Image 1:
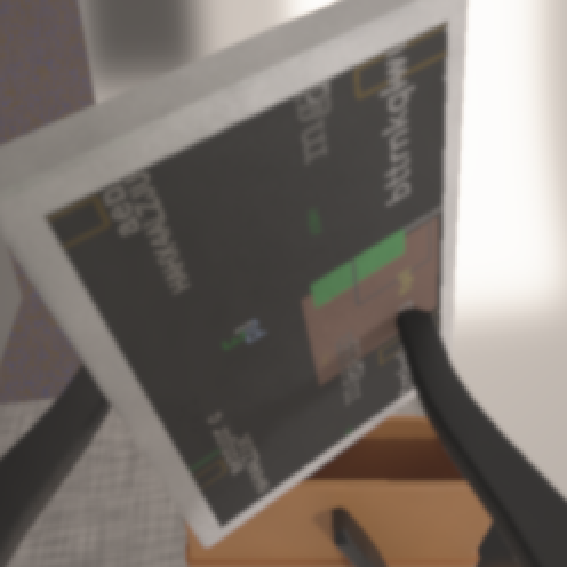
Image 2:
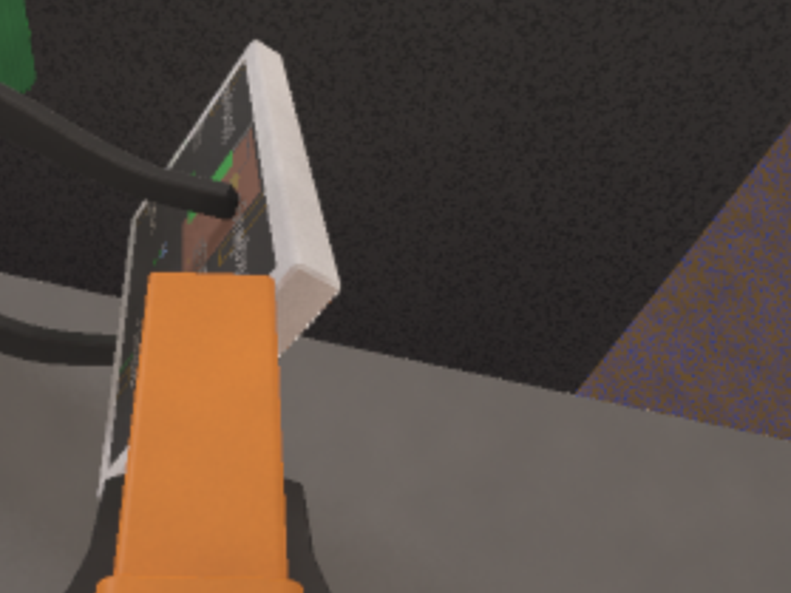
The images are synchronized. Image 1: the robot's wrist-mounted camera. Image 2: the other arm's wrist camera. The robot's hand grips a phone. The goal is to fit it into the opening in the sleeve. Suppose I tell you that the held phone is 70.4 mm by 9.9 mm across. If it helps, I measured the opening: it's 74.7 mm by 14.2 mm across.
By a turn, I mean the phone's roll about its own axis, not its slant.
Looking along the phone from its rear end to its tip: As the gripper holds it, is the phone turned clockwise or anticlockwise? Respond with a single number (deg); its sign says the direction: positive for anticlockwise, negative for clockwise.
31
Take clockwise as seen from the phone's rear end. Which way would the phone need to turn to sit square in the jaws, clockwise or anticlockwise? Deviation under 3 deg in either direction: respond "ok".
Clockwise
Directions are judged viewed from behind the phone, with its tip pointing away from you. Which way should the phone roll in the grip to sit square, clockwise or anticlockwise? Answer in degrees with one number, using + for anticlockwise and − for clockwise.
-31
